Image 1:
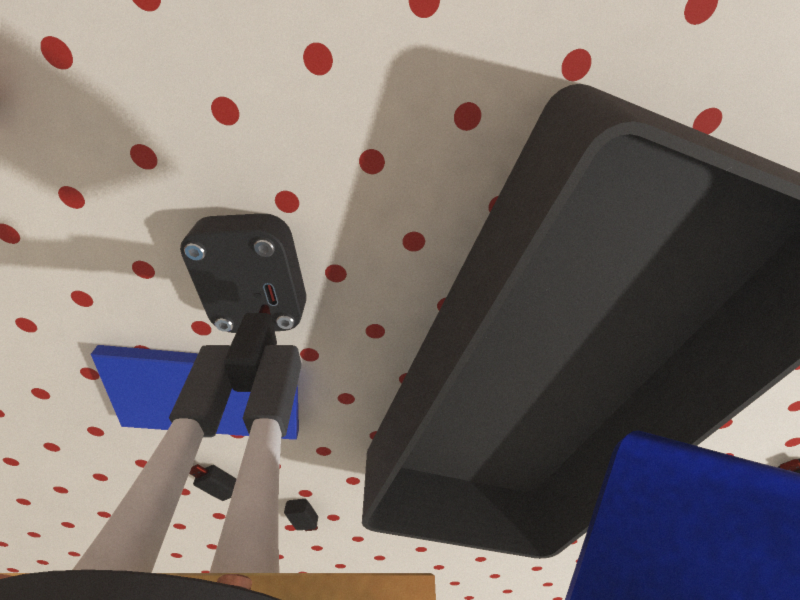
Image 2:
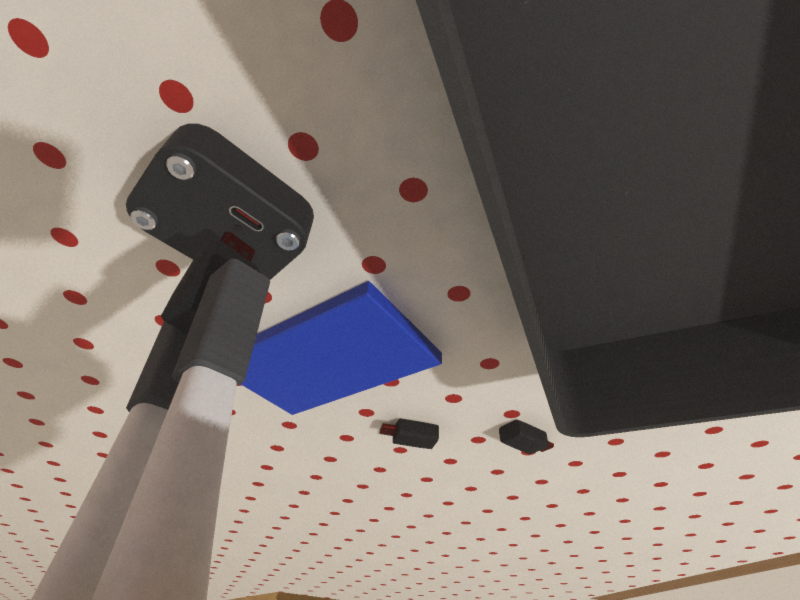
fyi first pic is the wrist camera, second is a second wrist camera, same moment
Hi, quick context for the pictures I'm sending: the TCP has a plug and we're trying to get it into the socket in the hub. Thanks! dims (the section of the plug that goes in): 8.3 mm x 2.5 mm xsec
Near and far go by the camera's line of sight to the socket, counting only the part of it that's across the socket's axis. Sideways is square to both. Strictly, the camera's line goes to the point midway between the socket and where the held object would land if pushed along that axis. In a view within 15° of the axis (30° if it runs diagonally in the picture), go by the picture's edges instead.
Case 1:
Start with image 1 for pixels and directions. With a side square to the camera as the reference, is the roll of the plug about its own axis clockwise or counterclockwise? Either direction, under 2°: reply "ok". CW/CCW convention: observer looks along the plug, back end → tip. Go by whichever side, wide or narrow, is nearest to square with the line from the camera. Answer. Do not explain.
Counterclockwise
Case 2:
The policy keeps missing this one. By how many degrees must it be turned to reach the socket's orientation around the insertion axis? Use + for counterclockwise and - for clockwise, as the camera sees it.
3°
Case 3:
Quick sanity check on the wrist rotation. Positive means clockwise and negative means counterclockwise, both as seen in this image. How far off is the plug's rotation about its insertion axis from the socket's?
3°
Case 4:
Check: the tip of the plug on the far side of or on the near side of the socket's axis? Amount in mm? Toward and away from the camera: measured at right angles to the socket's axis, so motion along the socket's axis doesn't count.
Far side, 0.2 mm
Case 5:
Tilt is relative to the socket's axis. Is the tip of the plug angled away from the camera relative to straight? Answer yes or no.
yes
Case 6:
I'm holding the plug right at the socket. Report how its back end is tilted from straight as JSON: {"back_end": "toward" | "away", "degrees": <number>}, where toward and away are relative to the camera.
{"back_end": "toward", "degrees": 2}
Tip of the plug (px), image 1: (267, 314)
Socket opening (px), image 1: (270, 294)
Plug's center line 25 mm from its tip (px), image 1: (244, 372)
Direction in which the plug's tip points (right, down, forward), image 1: [-0.01, -0.57, 0.82]
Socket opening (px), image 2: (246, 218)
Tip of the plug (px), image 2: (240, 242)
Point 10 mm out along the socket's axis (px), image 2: (234, 244)
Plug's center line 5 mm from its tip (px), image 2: (233, 256)
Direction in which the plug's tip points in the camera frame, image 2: [0.06, -0.70, 0.71]
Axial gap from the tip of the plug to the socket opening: 9.4 mm
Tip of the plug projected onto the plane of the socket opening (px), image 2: (251, 218)
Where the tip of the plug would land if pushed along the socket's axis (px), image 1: (274, 296)
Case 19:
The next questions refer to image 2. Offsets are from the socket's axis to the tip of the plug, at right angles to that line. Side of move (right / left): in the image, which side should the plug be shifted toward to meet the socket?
Left
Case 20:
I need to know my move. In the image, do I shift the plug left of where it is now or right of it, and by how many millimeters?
Left of it, 0.9 mm
